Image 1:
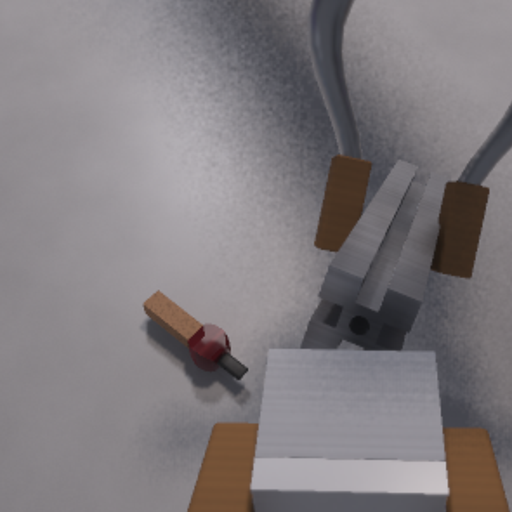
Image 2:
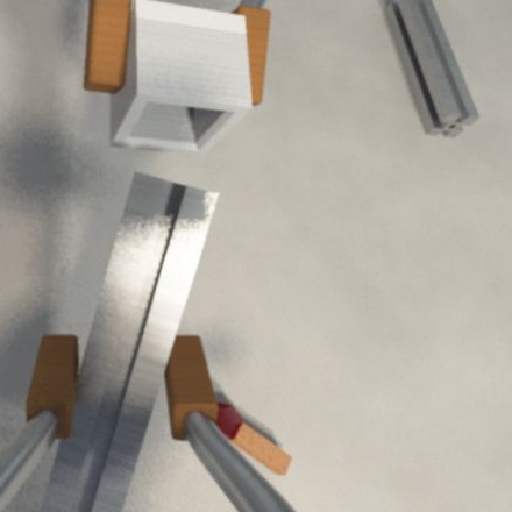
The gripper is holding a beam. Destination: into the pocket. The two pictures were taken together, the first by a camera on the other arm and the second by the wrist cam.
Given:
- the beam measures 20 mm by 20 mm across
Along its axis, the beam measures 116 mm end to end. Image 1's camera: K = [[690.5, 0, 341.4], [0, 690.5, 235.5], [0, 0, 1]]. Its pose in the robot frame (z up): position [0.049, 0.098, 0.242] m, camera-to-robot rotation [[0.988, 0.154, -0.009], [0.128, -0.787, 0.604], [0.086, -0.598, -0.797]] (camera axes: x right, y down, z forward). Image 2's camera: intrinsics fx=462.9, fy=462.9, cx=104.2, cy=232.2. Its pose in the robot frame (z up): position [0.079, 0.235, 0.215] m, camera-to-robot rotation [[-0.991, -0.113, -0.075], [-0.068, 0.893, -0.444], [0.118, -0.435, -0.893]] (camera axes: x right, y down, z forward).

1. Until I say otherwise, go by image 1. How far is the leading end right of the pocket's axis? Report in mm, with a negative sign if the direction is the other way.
1
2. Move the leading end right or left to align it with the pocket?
left
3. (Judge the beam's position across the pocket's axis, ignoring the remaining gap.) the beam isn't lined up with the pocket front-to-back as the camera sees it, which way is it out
forward, toward the camera
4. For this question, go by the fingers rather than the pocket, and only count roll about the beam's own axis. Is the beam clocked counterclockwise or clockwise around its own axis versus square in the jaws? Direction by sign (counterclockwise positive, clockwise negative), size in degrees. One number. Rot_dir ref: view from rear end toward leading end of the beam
5
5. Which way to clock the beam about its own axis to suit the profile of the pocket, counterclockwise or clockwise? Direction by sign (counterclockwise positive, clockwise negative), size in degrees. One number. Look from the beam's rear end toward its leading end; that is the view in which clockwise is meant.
-16
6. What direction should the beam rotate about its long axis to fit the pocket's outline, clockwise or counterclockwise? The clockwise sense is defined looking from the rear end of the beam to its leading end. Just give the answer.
clockwise
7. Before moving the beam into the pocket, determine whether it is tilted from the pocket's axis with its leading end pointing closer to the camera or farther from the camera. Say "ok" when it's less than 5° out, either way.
closer
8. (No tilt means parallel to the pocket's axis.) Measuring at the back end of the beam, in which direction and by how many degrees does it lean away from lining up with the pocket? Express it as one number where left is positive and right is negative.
-10°
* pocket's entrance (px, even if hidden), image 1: x=350, y=399
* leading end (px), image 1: x=359, y=325
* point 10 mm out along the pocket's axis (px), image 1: x=351, y=357
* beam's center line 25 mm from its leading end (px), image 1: x=377, y=282
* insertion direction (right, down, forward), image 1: [-0.02, 0.66, -0.75]
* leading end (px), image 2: x=174, y=182
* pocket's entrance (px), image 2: x=174, y=128
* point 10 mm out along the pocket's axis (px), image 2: x=176, y=163
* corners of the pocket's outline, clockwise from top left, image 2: x=149, y=105, x=227, y=114, x=195, y=148, x=128, y=141
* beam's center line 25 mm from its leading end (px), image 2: x=147, y=276
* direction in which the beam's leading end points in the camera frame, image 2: [0.26, -0.96, -0.12]
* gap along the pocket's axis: 16 mm
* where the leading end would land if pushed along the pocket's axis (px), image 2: x=172, y=124
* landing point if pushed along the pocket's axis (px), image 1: x=358, y=392
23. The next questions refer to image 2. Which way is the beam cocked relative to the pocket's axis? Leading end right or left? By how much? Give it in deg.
18° right
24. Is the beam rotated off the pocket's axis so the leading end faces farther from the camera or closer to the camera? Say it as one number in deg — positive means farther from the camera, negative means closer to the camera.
-19
